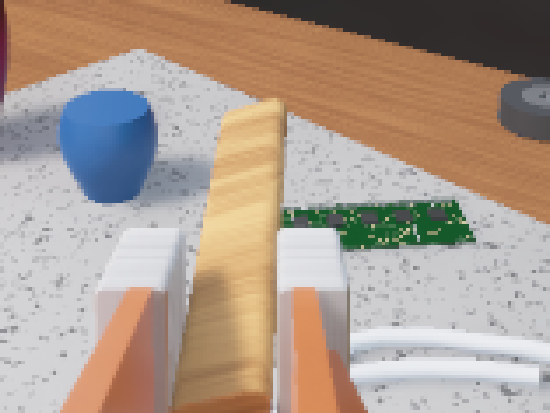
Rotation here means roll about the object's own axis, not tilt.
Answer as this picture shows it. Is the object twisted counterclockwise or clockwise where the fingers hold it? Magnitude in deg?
counterclockwise, 17°

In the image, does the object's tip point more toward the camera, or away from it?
away

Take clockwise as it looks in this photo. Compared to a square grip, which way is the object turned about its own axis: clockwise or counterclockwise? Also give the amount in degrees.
counterclockwise, 17°

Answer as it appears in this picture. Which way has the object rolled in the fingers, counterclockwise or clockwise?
counterclockwise
